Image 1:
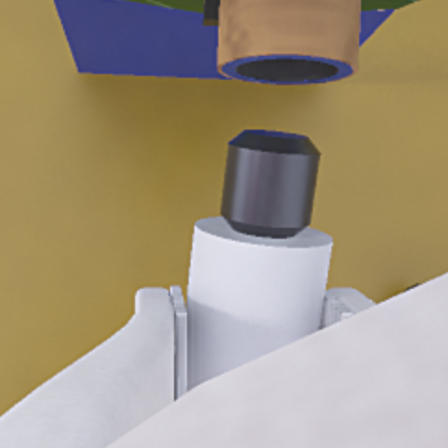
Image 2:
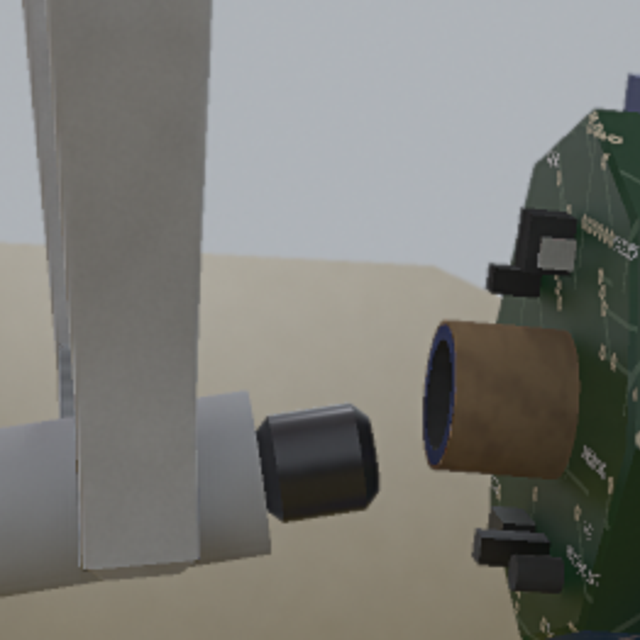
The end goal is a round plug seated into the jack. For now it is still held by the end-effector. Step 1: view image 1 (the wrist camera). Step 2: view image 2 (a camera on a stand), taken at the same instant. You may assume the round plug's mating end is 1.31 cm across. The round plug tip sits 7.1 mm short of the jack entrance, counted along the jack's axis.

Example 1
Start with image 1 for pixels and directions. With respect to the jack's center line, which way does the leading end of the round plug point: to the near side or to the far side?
near side
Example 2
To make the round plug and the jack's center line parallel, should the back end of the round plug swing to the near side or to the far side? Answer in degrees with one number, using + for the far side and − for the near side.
-13.9
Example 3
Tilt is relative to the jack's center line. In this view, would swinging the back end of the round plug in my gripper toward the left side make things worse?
Yes
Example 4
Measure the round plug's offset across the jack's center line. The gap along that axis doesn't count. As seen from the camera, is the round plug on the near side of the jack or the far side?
far
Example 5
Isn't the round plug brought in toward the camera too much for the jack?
No
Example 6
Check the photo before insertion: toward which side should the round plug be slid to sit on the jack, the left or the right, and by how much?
The right, 1 mm
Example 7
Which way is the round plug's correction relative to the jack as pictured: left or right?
Right
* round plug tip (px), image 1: [275, 133]
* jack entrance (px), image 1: [286, 70]
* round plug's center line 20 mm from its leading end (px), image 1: [258, 271]
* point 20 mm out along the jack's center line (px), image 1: [279, 222]
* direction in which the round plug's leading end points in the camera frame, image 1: [0.09, -0.96, -0.26]
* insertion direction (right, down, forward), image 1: [0.04, -1.00, -0.01]
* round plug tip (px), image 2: [373, 453]
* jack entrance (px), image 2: [439, 394]
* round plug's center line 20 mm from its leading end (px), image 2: [209, 479]
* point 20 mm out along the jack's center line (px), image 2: [276, 380]
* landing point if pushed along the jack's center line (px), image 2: [431, 458]
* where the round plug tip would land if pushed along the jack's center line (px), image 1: [278, 82]
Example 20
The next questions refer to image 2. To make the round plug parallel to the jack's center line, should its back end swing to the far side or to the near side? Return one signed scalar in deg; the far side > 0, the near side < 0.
-6.3
